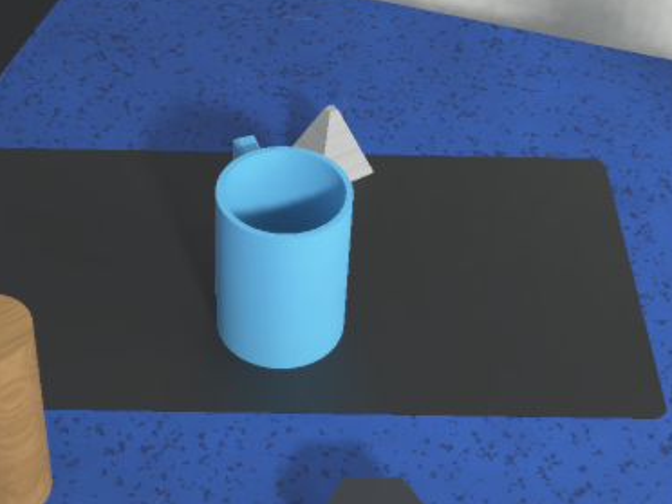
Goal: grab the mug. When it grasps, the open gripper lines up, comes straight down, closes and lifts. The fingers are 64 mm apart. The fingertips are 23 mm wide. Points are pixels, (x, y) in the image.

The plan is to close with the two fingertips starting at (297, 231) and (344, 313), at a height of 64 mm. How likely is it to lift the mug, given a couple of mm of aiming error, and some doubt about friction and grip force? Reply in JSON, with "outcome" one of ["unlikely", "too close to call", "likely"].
{"outcome": "likely"}
